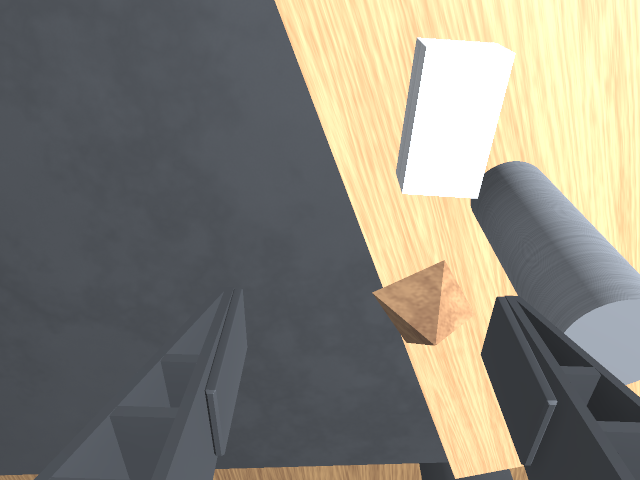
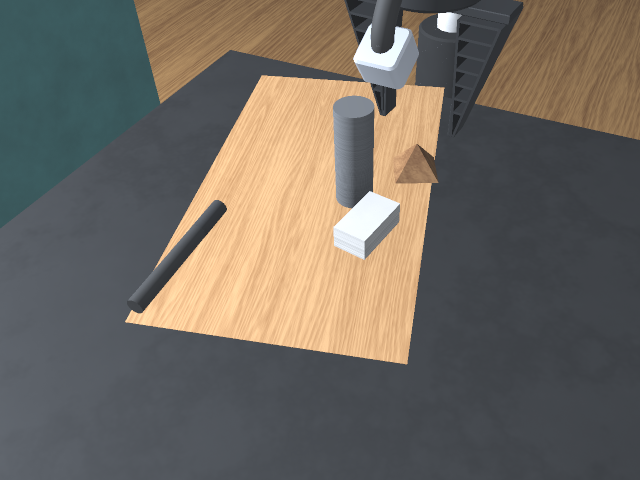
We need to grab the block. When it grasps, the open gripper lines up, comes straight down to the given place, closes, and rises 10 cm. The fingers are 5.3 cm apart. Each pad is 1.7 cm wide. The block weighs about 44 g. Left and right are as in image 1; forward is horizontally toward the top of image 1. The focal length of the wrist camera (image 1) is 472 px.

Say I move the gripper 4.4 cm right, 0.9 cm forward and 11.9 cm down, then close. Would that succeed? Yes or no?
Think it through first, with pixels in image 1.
Open fingertips: (390, 116) and (516, 120)
Their height above the table: 1.7 cm
Way in: clear.
The fingers overlap it by 0.7 cm from their tips.
Width at the pads: 3.3 cm
Once gripped, the pads press on it head-on.
Weight: about 44 g
Center of mass: (448, 120), 0.2 cm horizontally from the middle of where it's gripped
The pads can hold that.
Answer: Yes

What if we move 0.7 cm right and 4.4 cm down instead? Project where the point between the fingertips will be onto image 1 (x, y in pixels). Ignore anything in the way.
(380, 224)

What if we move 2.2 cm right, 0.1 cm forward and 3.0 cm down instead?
(439, 246)

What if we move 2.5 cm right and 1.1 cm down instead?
(468, 293)

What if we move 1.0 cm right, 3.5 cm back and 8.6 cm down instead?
(372, 247)
